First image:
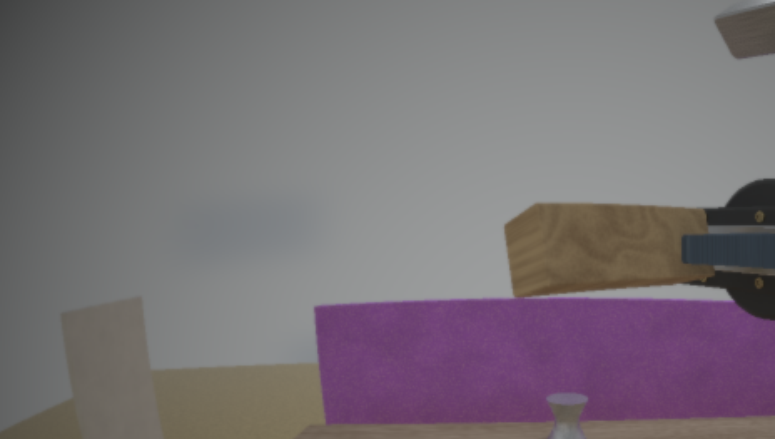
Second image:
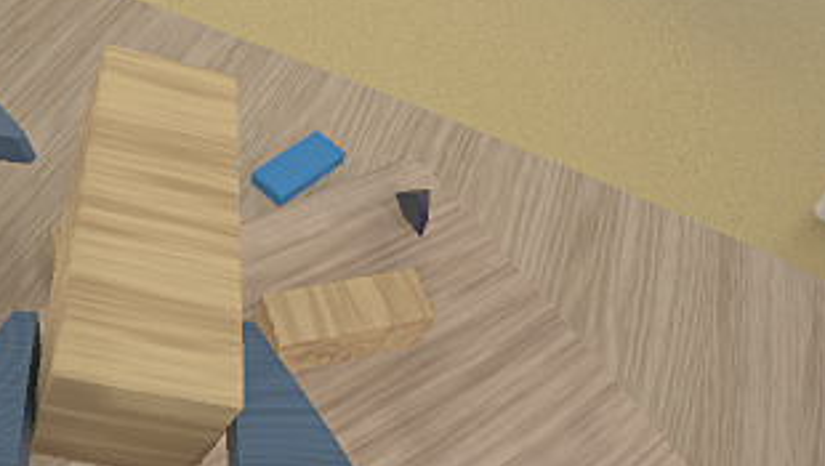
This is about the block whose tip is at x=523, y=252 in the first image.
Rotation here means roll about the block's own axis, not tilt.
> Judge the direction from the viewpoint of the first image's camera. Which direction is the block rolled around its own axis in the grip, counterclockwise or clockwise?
Counterclockwise
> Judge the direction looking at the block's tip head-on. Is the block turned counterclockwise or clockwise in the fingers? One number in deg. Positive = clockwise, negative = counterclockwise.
-12.7
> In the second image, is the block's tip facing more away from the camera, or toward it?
Away
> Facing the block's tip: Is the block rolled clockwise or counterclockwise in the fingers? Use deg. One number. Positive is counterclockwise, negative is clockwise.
12.7
